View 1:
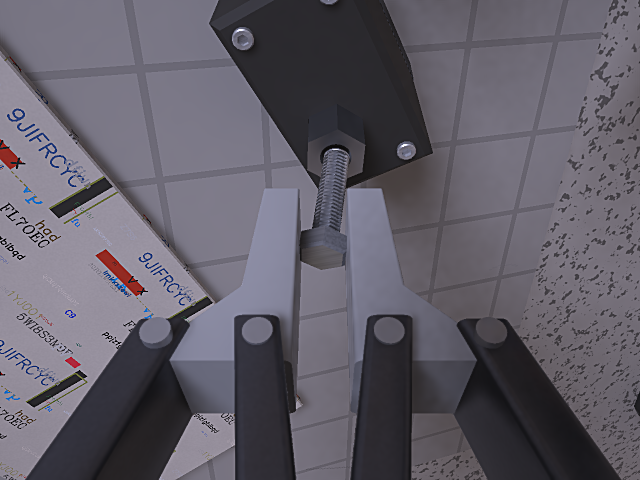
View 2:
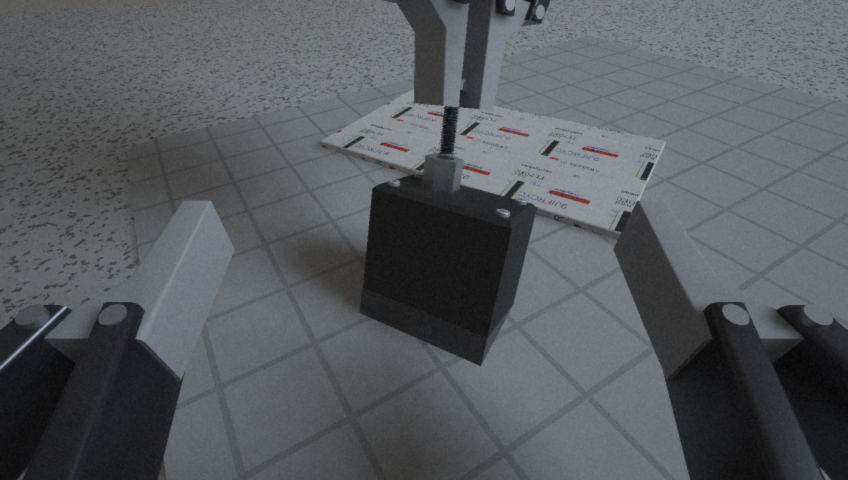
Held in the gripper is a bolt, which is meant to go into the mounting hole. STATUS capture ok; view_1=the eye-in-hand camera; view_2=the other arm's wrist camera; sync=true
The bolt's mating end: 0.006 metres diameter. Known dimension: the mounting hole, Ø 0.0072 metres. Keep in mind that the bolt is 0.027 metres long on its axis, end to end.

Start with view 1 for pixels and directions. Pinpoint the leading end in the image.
(336, 156)

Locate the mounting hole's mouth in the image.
(335, 157)

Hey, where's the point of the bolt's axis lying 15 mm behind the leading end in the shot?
(329, 209)

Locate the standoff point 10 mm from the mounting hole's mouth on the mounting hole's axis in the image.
(336, 184)

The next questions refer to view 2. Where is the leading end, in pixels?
(446, 155)

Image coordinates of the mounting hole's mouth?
(445, 157)

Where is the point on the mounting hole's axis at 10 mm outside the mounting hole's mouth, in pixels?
(449, 130)

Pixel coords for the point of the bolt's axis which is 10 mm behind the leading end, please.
(449, 128)

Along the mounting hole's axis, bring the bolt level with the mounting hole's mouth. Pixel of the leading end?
(445, 158)

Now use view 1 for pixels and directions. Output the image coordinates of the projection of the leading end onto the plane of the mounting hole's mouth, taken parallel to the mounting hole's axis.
(336, 154)

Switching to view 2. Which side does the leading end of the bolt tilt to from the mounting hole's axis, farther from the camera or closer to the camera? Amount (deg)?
15° closer

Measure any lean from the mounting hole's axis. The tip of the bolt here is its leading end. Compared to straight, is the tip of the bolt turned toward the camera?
Yes

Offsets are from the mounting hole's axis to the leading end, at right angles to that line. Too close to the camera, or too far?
Too close.
